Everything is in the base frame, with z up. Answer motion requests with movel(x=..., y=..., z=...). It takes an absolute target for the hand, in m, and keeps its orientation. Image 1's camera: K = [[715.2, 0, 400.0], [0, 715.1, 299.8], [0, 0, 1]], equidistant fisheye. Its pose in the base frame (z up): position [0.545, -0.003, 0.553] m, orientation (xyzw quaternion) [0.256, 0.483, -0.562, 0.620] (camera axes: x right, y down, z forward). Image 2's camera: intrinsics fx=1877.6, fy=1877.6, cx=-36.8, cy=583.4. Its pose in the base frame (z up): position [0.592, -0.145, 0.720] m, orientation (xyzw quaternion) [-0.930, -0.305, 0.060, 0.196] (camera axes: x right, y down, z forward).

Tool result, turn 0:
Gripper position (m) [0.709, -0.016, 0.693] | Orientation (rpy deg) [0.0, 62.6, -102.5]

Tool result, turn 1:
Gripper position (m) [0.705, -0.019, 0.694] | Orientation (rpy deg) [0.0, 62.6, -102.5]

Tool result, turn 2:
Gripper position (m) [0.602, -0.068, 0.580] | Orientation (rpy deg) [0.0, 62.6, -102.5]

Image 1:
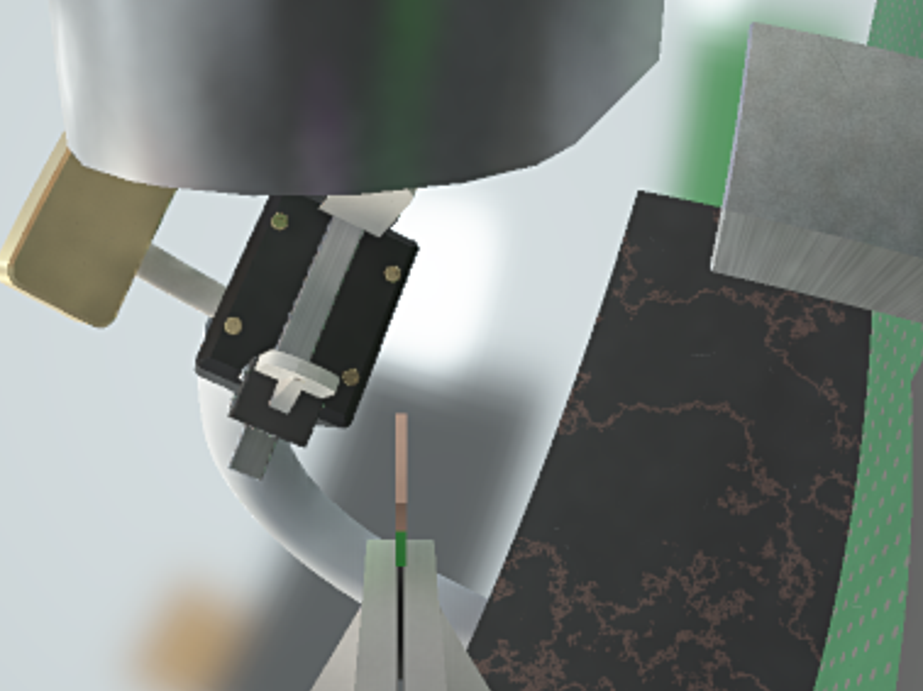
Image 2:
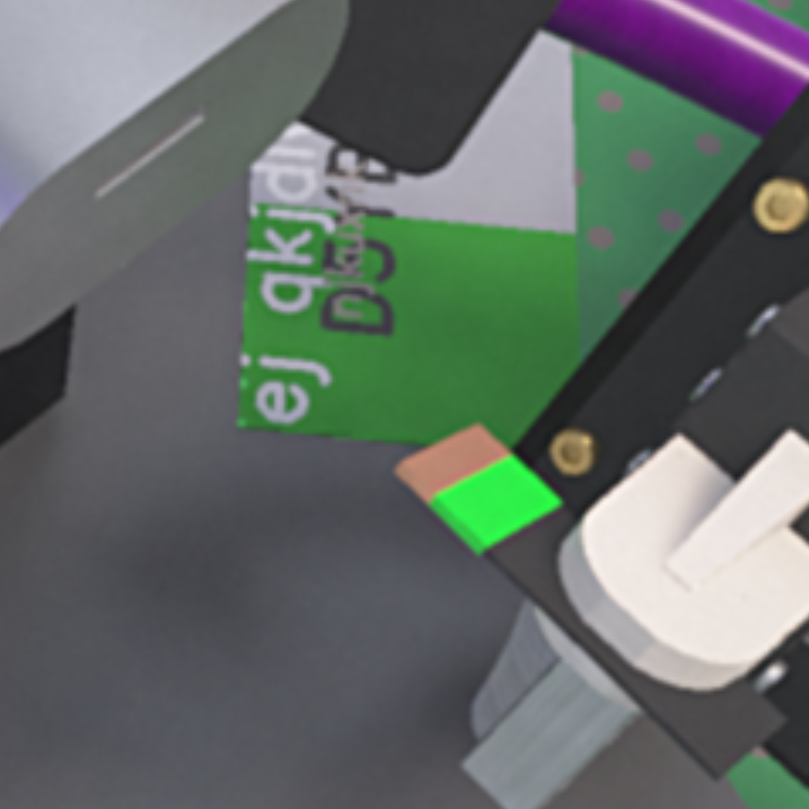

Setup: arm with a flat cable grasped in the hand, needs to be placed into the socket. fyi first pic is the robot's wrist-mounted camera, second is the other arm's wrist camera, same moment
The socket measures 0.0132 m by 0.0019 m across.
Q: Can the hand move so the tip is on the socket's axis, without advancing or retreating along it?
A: movel(x=0.603, y=-0.065, z=0.580)
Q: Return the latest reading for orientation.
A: [0.0, 62.6, -102.5]
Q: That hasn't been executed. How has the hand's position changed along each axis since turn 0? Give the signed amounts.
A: [-0.107, -0.052, -0.113]
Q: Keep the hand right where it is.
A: movel(x=0.602, y=-0.068, z=0.580)
